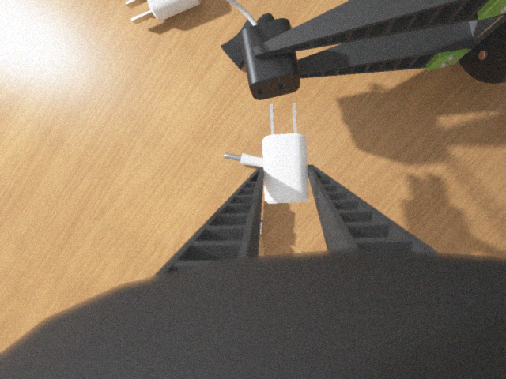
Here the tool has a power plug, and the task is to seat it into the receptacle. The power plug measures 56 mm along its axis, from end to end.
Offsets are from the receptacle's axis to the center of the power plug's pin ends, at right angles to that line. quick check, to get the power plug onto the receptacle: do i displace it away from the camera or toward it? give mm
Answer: away from the camera, 3.8 mm
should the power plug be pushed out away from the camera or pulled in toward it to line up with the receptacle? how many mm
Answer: pushed out away from the camera, 3.8 mm
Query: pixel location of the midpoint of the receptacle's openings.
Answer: [270, 89]
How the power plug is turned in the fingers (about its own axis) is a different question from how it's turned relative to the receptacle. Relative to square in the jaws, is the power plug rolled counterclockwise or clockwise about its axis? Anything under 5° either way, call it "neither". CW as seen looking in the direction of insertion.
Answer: neither
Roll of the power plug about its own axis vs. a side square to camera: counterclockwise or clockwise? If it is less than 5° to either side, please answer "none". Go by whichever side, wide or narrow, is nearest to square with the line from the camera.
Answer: none
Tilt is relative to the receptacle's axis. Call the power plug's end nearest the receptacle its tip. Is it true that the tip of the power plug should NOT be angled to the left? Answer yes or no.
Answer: no
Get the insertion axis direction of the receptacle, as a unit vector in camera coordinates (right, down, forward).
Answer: [-0.17, -0.98, 0.08]
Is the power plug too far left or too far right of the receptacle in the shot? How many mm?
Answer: Right, 5.2 mm
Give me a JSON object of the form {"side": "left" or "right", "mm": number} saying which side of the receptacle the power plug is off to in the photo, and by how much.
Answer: {"side": "right", "mm": 5.2}
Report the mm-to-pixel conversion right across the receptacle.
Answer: 1.7
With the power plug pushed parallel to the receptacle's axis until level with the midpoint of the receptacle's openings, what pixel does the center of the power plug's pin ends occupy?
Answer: [278, 84]
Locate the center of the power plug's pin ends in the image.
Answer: [282, 104]
